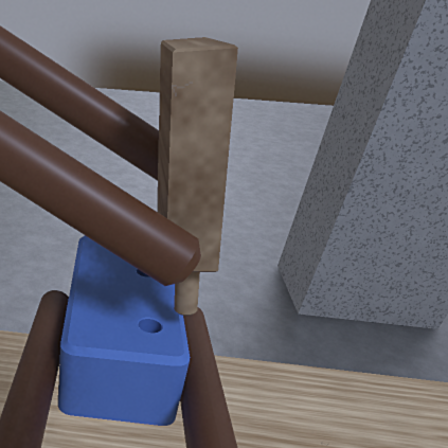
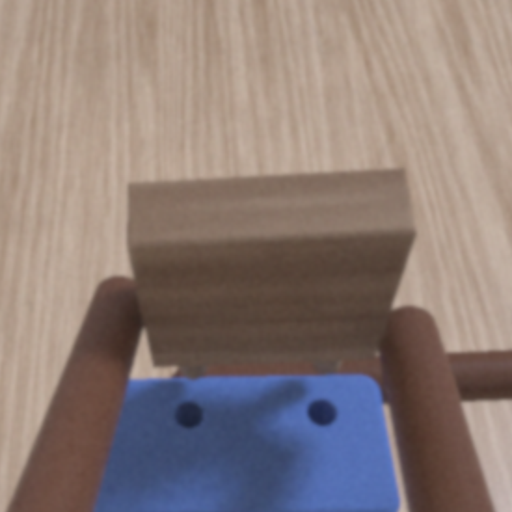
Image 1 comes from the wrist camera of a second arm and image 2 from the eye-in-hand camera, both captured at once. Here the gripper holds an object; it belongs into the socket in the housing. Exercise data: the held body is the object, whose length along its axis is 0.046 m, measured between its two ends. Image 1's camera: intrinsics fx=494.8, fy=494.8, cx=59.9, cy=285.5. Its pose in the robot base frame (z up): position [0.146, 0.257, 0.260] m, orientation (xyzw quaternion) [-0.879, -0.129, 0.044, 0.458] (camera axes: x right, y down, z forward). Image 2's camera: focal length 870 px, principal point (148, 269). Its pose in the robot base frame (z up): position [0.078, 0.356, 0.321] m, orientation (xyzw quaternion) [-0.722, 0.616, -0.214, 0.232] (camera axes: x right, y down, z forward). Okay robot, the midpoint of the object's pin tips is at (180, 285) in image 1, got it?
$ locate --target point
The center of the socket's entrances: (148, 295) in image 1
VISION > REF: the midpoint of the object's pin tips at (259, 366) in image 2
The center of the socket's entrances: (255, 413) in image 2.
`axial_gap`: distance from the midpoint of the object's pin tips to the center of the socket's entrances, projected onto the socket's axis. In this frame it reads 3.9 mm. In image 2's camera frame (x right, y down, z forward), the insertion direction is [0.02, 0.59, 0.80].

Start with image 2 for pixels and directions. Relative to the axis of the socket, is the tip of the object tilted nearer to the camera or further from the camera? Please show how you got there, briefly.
If it were straight, the object would be seen about 31° from end-on
It's seen about 23° from end-on
Its back end leans 31 - 23 = 8° nearer to the camera, so its tip points further from the camera
Answer: further

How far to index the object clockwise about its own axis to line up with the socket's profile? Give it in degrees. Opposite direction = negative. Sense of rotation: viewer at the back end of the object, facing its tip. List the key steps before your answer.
Across its tip, its midline runs from (180, 369) to (339, 363)
Matched to the socket, that would run from (180, 370) to (339, 362)
So it's rolled about 1° clockwise
Answer: -1

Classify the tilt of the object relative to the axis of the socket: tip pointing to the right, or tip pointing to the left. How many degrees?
right, 2°

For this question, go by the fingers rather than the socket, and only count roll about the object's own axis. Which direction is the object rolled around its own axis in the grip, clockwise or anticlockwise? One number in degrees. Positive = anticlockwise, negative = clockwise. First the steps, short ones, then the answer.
Across its tip, its midline runs from (180, 369) to (339, 363)
Square in the fingers, that would run from (180, 359) to (340, 373)
So it's rolled about 8° anticlockwise
Answer: 8

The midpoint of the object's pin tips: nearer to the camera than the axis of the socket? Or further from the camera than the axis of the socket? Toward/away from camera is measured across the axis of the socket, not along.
further
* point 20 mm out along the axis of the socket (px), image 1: (162, 210)
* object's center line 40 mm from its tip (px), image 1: (190, 81)
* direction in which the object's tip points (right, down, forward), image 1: [0.07, 0.88, 0.47]
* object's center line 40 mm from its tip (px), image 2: (265, 233)
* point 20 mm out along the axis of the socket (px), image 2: (266, 347)
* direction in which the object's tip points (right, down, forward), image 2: [0.09, 0.49, 0.87]
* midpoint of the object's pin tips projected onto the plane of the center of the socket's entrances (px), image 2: (257, 378)
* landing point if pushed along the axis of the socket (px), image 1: (177, 300)

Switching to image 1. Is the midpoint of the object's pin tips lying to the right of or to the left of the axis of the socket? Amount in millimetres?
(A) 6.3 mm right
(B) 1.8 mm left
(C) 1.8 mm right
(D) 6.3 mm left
A

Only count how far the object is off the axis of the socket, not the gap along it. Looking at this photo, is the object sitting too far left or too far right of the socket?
It's sitting too far right.
